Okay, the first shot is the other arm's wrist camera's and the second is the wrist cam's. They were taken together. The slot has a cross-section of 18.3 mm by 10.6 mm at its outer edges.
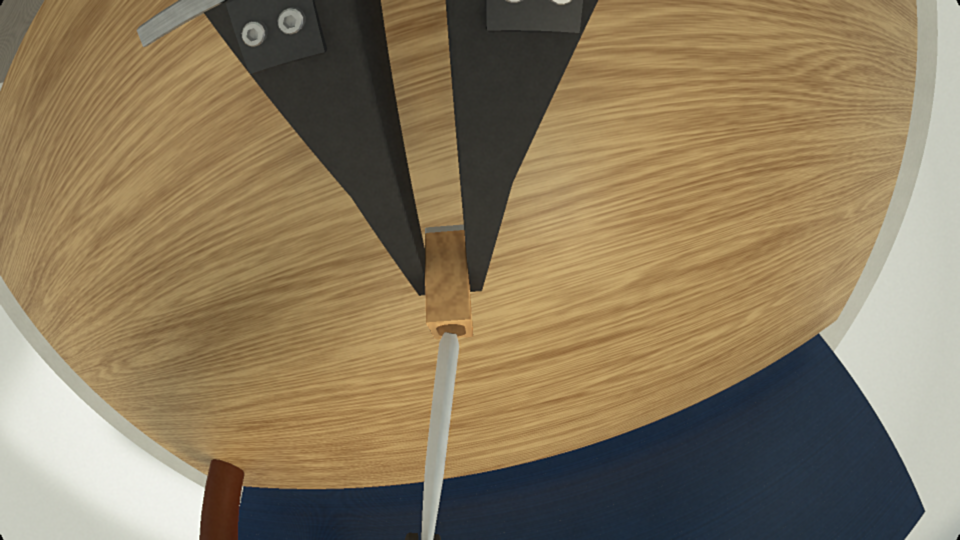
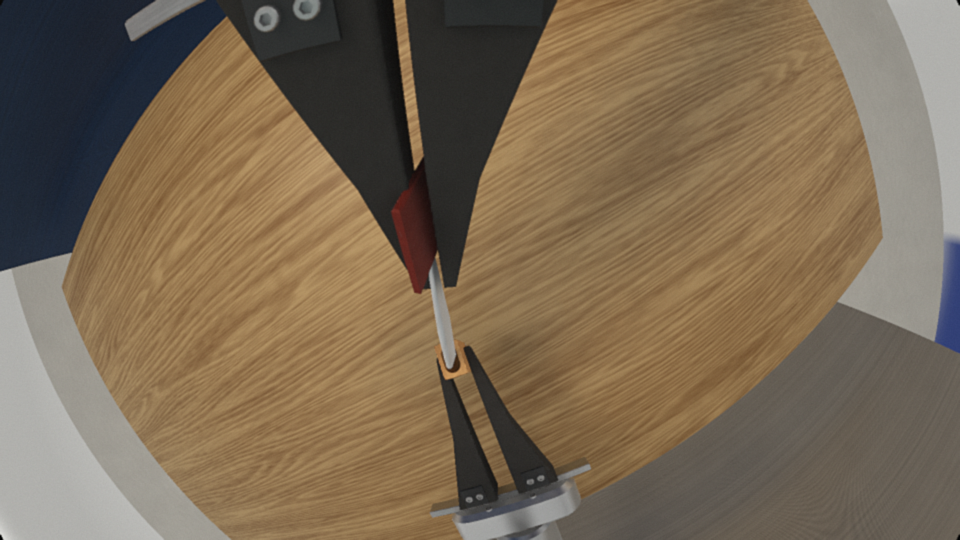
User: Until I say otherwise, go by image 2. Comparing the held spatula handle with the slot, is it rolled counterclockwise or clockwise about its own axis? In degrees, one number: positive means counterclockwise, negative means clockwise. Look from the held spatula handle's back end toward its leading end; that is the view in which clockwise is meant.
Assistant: -32
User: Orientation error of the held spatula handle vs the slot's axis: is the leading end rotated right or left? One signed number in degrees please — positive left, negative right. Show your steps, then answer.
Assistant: Leading end at [451, 362]
50 mm back along its center line: [444, 329]
If it were straight, that would be at [433, 361]
The difference has a component of 9.4 px right
At about 1.93 px/mm, that's 9.4 / 1.93 = 4.9 mm
Its back end leans asin(4.9 / 50) = 6° that way, so its leading end points left
Answer: 6
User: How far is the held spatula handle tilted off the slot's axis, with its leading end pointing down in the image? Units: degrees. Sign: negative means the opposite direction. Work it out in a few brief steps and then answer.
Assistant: Leading end at [451, 362]
50 mm back along its center line: [444, 329]
If it were straight, that would be at [433, 361]
The difference has a component of 32.5 px up in the image
At about 1.97 px/mm, that's 32.5 / 1.97 = 16.5 mm
Its back end leans asin(16.5 / 50) = 19° that way, so its leading end points down in the image
Answer: 19
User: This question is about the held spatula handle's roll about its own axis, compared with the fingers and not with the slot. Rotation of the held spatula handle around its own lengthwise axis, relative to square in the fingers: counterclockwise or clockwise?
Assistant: Clockwise
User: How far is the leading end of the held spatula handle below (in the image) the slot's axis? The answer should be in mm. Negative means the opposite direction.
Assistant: 1.8
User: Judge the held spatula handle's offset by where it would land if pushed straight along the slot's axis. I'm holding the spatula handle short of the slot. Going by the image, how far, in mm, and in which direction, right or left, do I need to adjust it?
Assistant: 0.9 mm, left
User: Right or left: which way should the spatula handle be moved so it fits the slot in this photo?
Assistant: left
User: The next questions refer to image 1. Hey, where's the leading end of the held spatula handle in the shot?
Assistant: [450, 333]
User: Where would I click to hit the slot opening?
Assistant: [451, 331]
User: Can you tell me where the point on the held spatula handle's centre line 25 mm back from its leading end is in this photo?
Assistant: [442, 399]
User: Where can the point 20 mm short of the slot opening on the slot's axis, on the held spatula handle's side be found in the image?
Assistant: [454, 384]
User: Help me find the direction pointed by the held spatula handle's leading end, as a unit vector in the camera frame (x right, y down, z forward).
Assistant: [0.12, -0.98, 0.15]
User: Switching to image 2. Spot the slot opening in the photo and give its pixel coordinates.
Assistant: [450, 359]
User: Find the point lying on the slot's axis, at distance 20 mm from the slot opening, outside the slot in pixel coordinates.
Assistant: [444, 358]
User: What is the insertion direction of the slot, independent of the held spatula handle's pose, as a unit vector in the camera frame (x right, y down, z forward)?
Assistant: [0.10, 0.27, 0.96]
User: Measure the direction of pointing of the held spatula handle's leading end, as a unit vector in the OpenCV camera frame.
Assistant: [0.00, 0.57, 0.82]
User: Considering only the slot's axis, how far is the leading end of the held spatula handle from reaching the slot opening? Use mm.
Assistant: 1.4 mm
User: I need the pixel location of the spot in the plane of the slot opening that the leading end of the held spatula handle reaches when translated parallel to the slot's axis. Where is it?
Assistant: [451, 362]
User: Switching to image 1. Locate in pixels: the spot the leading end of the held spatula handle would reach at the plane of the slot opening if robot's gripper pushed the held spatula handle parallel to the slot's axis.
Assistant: [450, 329]
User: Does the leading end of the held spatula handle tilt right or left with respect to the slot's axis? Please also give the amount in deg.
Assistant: 10 deg right
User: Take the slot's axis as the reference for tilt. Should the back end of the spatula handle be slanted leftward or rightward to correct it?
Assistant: It should be slanted rightward.
